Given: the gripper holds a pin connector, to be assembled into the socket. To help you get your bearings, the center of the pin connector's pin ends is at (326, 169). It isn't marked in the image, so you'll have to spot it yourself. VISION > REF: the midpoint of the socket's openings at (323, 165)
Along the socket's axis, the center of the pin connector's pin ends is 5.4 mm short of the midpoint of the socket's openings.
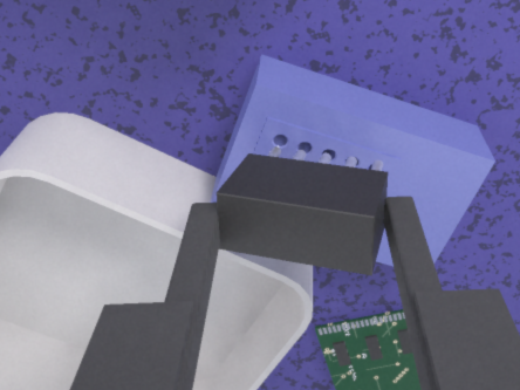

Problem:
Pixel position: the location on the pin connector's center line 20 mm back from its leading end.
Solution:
(308, 203)

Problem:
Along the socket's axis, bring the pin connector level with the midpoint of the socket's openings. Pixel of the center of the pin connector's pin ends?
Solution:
(325, 159)

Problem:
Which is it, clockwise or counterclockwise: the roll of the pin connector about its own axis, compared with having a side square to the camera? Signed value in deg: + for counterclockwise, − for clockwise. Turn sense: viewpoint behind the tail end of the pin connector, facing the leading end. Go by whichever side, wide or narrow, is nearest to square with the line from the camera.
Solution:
23.3

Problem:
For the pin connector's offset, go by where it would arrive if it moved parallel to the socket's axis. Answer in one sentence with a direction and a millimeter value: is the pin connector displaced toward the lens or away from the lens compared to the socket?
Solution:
It is displaced 2.6 mm toward the lens.

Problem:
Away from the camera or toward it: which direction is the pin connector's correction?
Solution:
Away from the camera.

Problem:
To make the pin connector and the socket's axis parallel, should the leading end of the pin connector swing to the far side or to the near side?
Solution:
near side

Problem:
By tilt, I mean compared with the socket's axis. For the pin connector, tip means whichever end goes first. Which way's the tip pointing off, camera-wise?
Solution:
Away from the camera.

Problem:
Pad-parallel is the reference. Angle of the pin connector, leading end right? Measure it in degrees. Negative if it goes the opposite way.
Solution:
16.9

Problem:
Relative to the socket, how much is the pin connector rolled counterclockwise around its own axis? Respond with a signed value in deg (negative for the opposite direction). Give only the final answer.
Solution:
21.0

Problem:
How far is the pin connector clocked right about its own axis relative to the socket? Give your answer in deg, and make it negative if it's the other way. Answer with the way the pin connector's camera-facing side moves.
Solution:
-21.0
